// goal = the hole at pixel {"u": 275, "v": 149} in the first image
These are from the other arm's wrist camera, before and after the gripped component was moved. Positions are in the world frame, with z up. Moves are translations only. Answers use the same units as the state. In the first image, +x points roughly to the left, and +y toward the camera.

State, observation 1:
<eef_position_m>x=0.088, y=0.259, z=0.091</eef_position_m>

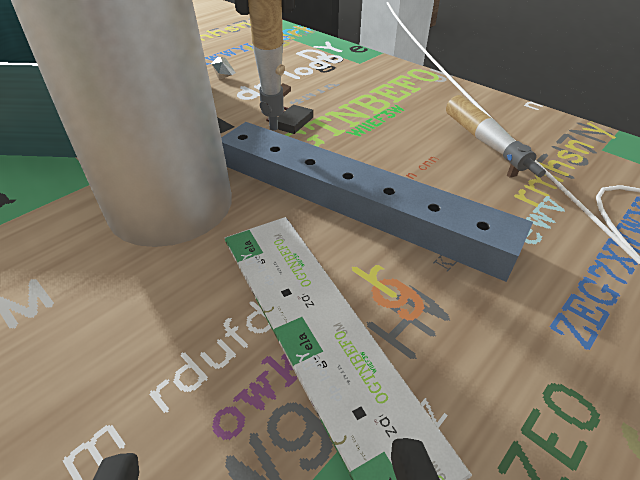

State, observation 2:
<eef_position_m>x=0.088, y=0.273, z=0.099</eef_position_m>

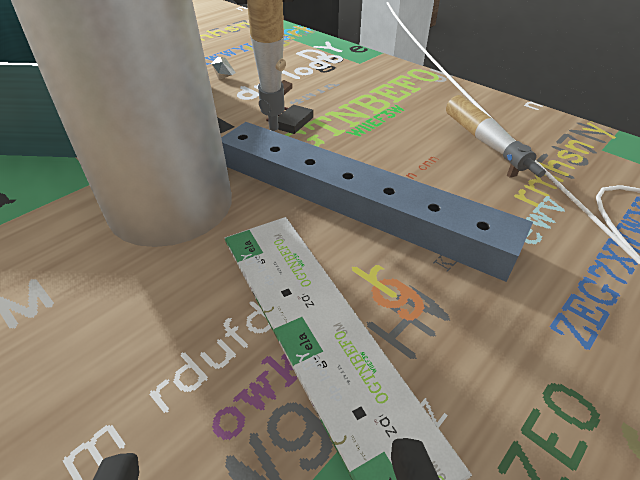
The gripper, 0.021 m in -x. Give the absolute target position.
x=0.067, y=0.273, z=0.099
